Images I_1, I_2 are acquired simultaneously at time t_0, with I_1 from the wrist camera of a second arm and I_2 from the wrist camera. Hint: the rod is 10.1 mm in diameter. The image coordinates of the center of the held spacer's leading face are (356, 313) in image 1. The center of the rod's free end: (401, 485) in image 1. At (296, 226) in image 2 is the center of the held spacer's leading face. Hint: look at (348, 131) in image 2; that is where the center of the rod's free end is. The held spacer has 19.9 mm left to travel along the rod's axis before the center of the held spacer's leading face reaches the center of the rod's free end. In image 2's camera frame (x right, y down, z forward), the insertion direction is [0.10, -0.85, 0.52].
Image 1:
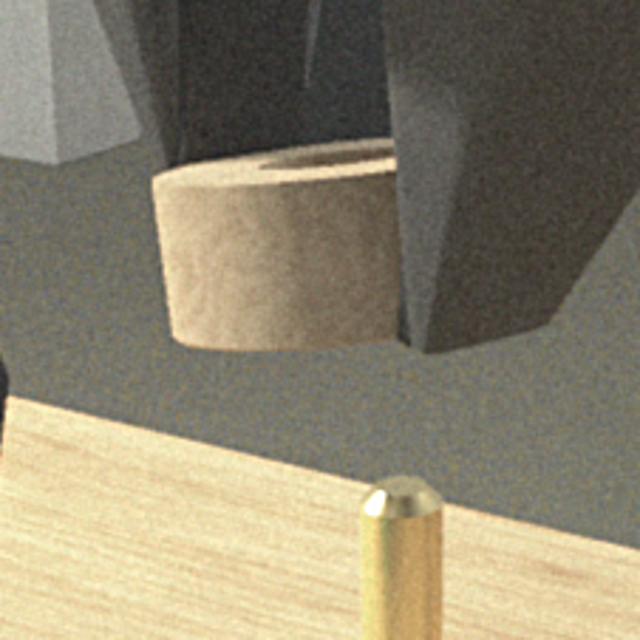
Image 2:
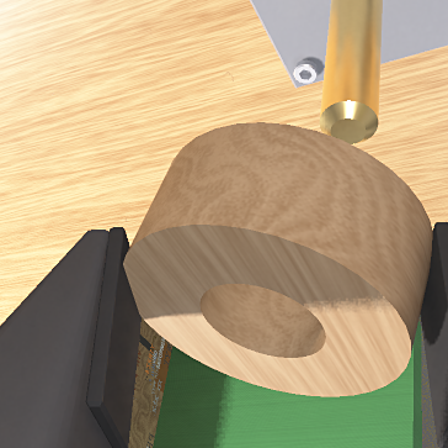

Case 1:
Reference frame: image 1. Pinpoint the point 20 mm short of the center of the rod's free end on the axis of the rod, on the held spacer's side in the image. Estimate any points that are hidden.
(400, 326)
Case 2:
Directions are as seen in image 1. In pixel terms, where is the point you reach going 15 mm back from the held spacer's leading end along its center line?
(341, 187)
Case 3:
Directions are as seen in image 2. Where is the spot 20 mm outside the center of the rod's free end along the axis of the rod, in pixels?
(341, 225)
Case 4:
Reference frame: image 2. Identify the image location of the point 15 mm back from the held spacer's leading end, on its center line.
(268, 304)
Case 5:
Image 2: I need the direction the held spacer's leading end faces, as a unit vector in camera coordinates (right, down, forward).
[0.29, -0.82, 0.50]
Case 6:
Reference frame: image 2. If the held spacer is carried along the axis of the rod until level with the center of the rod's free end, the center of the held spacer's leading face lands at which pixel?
(306, 134)
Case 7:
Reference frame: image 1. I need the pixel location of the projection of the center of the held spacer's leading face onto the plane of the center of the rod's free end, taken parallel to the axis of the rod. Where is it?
(358, 469)
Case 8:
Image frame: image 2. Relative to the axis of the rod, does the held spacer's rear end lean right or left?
Left
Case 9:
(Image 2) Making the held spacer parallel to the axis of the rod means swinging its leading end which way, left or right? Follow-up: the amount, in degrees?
Left, 11°
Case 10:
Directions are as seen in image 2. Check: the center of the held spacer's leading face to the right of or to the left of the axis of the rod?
Left
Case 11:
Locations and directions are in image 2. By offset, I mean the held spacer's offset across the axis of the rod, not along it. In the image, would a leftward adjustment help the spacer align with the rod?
No
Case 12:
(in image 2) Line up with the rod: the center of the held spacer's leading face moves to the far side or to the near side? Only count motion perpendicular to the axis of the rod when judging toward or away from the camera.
Near side
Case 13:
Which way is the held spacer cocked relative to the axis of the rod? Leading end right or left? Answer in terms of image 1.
Right
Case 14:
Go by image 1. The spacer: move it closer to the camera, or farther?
Closer
